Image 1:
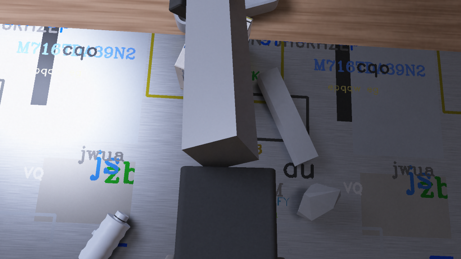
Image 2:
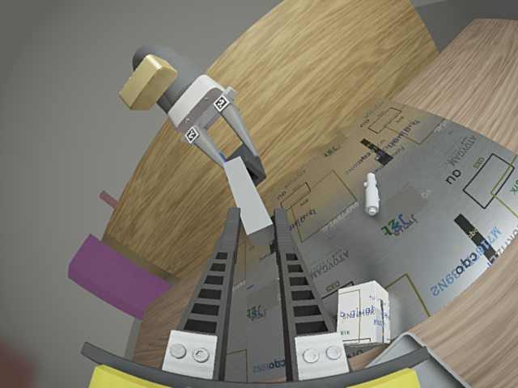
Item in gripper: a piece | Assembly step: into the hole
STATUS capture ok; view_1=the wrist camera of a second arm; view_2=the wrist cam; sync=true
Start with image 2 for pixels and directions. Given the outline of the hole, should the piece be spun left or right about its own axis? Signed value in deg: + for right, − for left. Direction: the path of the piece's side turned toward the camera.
-25
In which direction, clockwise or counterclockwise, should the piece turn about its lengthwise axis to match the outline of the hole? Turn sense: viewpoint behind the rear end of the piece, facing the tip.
counterclockwise
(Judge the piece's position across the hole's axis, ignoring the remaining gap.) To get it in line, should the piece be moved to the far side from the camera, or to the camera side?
To the far side from the camera, 16 mm.
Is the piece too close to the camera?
Yes.
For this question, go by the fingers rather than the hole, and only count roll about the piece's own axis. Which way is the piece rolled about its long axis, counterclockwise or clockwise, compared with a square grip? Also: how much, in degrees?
counterclockwise, 18°
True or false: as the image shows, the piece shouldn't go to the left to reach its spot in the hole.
True
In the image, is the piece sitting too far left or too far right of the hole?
Left
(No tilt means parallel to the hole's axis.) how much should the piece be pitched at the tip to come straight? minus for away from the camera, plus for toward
-6°
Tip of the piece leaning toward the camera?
Yes
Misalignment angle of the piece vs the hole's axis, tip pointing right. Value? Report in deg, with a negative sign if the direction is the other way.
-9
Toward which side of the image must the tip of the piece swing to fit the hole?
Right
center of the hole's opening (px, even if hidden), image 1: (227, 177)
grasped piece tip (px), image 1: (221, 155)
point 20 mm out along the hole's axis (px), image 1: (229, 122)
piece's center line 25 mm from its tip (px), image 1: (219, 86)
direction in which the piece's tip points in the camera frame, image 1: [0.04, 0.86, -0.51]
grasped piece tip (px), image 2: (234, 166)
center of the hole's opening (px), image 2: (246, 178)
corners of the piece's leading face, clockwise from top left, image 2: (222, 163), (240, 156), (245, 169), (229, 177)
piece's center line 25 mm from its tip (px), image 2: (241, 183)
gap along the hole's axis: 2 mm
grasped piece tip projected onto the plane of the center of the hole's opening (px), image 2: (234, 165)
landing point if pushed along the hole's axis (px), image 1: (221, 162)
